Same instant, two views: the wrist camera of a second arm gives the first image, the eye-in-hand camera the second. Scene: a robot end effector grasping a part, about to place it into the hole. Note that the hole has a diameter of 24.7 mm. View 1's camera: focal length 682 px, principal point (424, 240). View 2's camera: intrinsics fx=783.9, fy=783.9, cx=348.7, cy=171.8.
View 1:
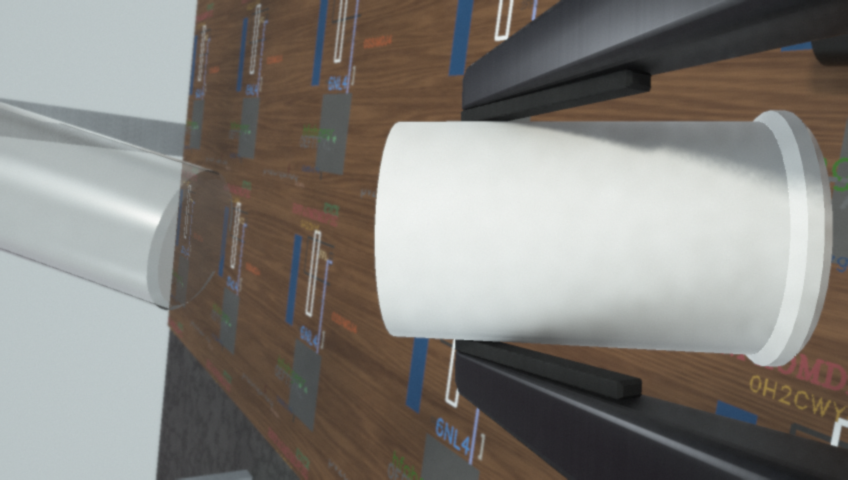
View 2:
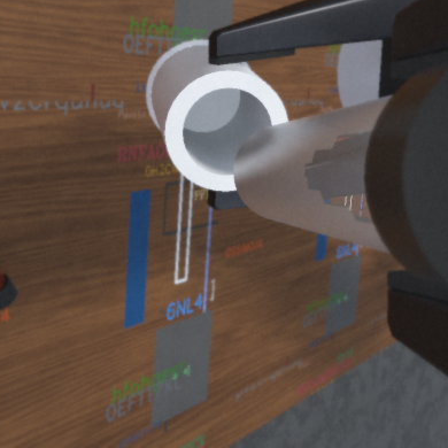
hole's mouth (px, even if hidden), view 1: (400, 229)
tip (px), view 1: (198, 242)
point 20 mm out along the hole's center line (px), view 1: (282, 226)
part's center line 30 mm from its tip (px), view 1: (35, 187)
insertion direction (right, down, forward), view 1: [0.99, 0.03, -0.17]
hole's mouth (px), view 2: (228, 132)
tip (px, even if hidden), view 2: (279, 172)
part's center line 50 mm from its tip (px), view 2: (340, 173)
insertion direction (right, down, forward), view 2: [-0.30, -0.28, 0.91]
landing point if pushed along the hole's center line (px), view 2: (255, 141)
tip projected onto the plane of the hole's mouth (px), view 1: (389, 248)

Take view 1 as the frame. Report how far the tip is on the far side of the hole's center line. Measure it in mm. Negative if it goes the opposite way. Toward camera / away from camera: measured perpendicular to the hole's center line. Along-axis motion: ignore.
-7.7

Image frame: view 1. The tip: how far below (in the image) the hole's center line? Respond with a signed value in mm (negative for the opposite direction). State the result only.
3.0

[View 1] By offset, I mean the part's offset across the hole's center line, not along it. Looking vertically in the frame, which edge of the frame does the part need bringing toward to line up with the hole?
The top edge

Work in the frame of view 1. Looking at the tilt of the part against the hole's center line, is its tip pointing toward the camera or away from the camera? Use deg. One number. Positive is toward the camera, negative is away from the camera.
0

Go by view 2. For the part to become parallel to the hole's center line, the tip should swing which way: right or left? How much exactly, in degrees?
right, 1°

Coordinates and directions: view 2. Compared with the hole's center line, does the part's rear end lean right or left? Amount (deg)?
right, 1°
